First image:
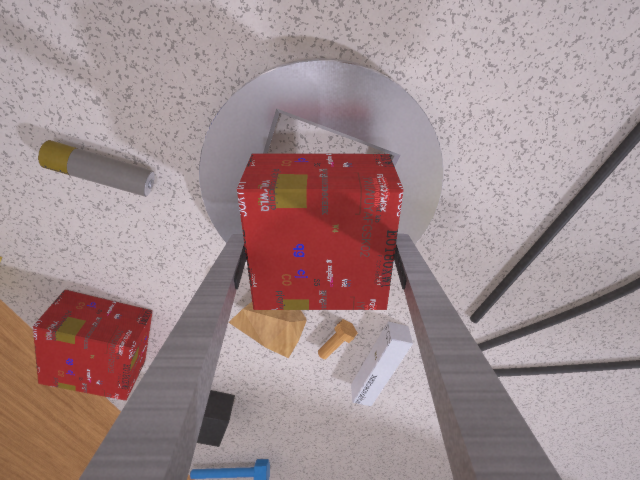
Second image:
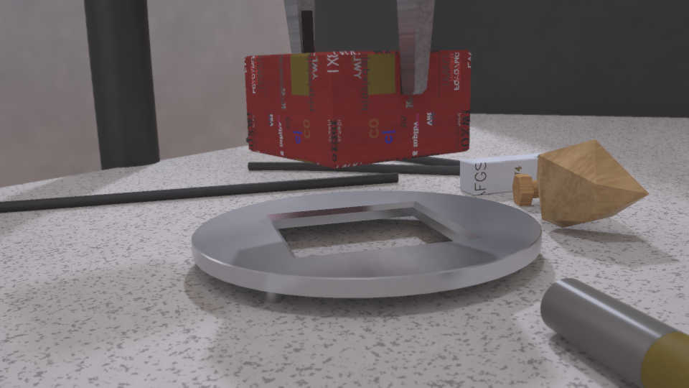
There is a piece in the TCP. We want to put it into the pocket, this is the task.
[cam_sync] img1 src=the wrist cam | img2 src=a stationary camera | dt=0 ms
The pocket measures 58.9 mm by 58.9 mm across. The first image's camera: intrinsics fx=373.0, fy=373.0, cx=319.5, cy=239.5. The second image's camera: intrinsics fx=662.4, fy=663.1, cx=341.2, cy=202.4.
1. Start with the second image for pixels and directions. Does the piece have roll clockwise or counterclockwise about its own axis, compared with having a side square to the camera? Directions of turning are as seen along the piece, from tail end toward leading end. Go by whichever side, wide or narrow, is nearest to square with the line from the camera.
counterclockwise
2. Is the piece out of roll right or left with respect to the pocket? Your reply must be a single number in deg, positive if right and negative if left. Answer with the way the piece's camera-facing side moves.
+20.4
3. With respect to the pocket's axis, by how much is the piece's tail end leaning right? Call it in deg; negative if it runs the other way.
+0.7
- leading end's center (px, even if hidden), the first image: (320, 212)
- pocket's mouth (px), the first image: (317, 189)
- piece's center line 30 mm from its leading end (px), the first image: (320, 251)
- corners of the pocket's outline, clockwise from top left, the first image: (279, 114), (395, 157), (348, 250), (247, 218)
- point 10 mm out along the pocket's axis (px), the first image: (317, 198)
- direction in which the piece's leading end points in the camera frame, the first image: [0.00, -0.56, 0.83]
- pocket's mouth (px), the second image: (363, 225)
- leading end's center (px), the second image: (355, 151)
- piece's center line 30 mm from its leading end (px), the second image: (354, 64)
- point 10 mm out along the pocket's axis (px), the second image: (363, 198)
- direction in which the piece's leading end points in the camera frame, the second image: [0.02, 0.98, 0.21]
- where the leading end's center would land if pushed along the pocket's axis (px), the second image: (358, 225)
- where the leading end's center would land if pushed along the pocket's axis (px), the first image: (320, 186)
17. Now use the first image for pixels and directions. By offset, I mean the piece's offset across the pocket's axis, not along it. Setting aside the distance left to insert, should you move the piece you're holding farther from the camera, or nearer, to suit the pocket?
Farther
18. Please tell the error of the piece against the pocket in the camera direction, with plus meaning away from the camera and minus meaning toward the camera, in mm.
-1.5 mm
